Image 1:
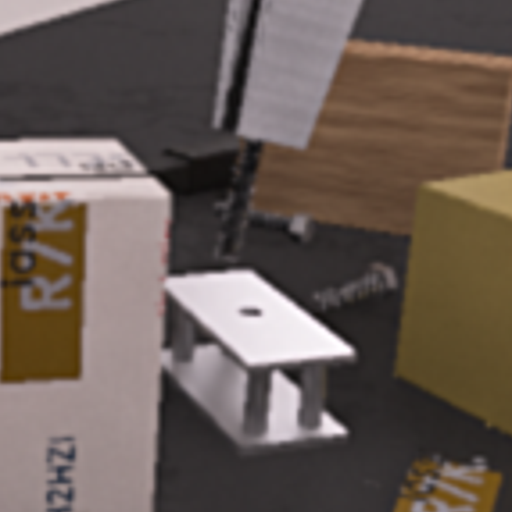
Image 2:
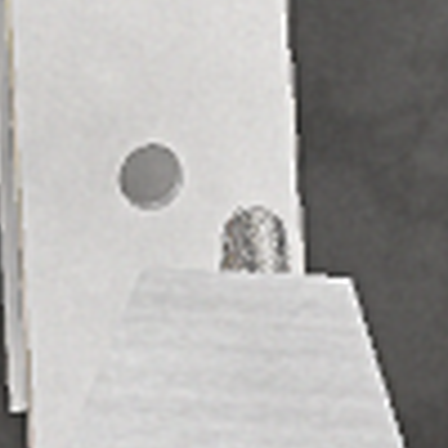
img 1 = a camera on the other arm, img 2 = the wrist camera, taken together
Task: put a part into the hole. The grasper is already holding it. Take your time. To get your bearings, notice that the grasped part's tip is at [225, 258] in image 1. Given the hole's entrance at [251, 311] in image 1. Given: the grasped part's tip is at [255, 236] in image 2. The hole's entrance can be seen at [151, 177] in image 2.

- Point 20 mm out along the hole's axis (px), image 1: [258, 219]
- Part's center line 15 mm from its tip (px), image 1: [243, 185]
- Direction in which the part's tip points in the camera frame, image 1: [-0.23, 0.96, 0.16]
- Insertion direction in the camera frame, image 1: [-0.05, 0.93, 0.36]
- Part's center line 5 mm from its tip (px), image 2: [253, 265]
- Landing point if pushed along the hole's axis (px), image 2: [223, 193]
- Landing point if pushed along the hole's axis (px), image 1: [221, 310]
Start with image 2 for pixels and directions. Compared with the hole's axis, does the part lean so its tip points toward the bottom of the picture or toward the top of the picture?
Up
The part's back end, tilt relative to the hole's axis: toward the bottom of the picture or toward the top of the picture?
Down
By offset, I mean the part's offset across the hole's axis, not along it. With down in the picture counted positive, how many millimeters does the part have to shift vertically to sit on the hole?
-1.6 mm
